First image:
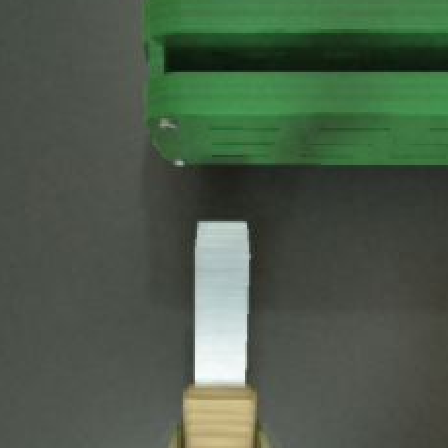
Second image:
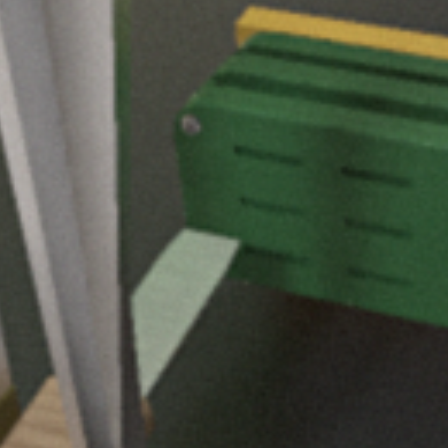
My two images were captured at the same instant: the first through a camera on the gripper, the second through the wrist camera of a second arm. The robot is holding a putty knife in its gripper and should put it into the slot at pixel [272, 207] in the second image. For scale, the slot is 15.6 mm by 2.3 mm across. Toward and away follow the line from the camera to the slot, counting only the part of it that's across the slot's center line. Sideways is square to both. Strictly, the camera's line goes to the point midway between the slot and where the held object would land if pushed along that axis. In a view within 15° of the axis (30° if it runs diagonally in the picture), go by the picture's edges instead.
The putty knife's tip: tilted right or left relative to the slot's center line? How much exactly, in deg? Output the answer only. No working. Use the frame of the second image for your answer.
Left, 3°
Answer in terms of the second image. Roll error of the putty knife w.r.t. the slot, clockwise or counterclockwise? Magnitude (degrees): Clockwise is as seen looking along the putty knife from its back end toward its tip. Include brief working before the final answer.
Across its tip, its midline runs from (184, 230) to (239, 242)
Matched to the slot, that would run from (184, 230) to (239, 242)
So it's rolled about 0°
=> 0°
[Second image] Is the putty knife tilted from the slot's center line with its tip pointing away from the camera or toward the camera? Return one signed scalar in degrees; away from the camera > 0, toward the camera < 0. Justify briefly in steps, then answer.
If it were straight, the putty knife would be seen about 46° from end-on
It's seen about 51° from end-on
Its back end leans 51 - 46 = 5° away from the camera, so its tip points toward the camera
=> -5
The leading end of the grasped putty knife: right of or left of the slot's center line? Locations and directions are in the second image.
Left
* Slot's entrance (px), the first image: (242, 144)
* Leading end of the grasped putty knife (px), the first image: (222, 222)
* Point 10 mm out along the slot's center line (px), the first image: (241, 186)
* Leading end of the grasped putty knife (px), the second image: (212, 236)
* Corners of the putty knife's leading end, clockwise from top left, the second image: (184, 229), (239, 241), (239, 243), (185, 231)
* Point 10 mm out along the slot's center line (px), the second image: (253, 233)
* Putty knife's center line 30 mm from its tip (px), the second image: (144, 338)
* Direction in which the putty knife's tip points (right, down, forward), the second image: [0.33, -0.67, 0.66]
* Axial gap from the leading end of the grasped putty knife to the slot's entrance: 19.4 mm
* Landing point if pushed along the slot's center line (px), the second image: (250, 186)
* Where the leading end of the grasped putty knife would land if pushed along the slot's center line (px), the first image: (223, 139)
